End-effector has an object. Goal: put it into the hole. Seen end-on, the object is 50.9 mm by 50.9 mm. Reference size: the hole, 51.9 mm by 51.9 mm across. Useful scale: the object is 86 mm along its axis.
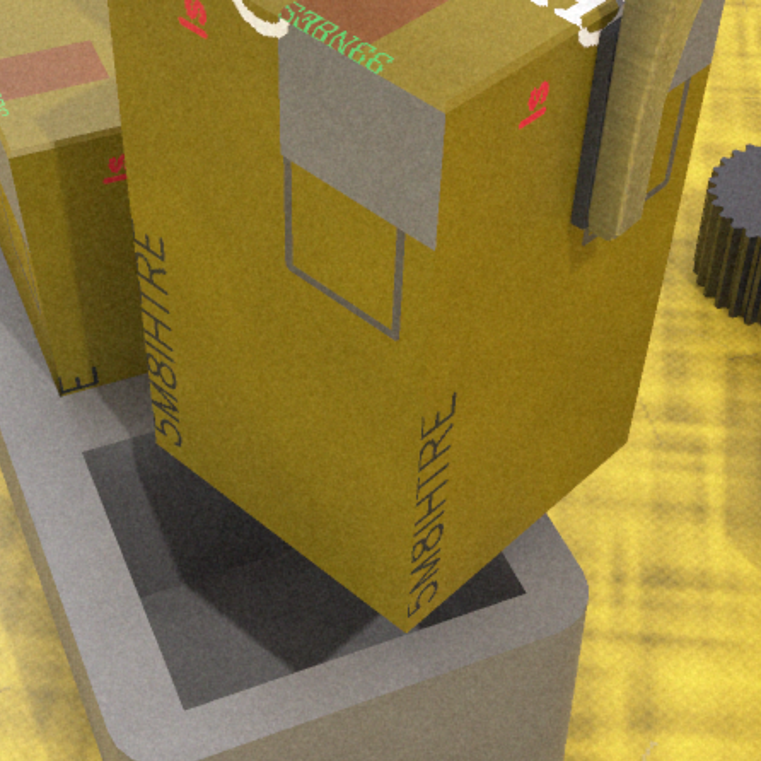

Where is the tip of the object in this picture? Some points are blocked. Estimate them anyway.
[395, 445]
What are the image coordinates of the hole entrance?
[297, 520]
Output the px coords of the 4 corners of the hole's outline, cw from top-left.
[81, 452], [390, 363], [526, 593], [184, 710]
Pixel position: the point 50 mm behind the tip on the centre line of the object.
[410, 181]
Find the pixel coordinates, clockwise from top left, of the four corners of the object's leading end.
[163, 446], [386, 292], [620, 445], [405, 630]
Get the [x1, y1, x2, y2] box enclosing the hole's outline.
[81, 363, 526, 710]
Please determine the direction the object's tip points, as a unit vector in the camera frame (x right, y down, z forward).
[-0.07, 0.65, 0.76]
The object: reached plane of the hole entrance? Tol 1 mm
no
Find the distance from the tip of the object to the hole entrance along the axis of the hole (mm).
5.2 mm
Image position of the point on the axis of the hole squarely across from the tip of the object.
[295, 497]
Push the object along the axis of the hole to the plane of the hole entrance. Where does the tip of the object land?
[395, 468]
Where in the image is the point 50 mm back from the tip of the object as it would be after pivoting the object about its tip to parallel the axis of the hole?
[394, 181]
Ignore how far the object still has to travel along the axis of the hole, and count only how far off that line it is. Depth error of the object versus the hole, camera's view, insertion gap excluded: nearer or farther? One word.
farther
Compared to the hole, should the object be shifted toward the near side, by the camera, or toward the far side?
Toward the near side, 9.8 mm.
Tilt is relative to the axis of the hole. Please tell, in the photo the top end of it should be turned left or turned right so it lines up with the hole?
left
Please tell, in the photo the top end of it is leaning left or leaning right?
right
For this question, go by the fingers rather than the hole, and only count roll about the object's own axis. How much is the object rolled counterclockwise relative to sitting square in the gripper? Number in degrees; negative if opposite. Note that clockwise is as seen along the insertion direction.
-3
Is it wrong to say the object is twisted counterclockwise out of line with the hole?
No
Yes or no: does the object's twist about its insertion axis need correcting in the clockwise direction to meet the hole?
Yes
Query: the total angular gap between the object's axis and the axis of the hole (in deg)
2°
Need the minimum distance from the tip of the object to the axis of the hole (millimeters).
18.1 mm
